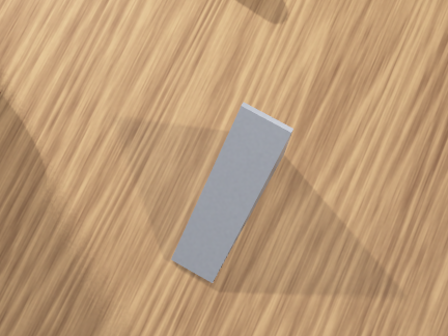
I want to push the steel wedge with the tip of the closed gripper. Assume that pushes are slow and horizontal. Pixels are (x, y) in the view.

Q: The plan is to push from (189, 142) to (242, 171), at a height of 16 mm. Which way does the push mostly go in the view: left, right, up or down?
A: right

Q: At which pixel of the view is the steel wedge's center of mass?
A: (238, 182)

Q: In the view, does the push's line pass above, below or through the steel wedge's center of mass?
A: Above it

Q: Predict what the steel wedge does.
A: It slides, and turns clockwise by about 25° (seen from above).
